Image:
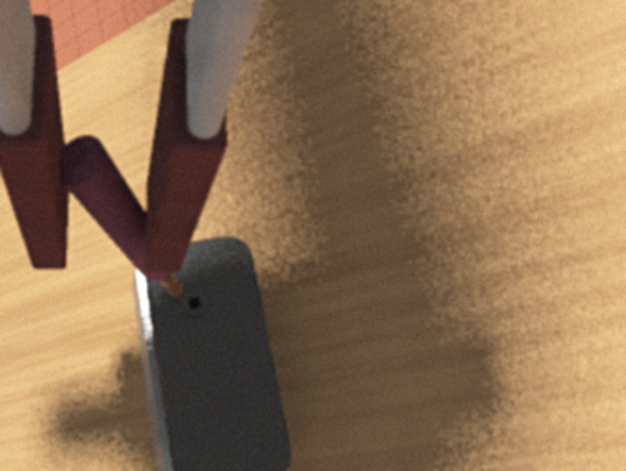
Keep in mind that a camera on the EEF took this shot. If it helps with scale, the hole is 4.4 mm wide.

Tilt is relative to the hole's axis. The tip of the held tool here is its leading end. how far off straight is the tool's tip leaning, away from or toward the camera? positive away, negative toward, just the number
+3.6°

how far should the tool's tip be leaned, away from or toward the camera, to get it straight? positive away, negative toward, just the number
-3.6°

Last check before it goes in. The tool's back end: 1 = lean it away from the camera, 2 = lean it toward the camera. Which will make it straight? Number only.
1

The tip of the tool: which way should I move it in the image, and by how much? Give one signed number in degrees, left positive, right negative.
16.2°

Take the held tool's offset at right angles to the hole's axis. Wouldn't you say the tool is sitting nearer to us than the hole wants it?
Yes

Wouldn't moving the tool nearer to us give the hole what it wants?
No

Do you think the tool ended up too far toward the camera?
Yes

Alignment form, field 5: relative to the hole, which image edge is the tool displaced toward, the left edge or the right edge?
Left edge

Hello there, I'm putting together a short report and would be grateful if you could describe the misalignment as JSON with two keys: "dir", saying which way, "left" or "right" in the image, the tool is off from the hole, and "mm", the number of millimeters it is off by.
{"dir": "left", "mm": 4.5}
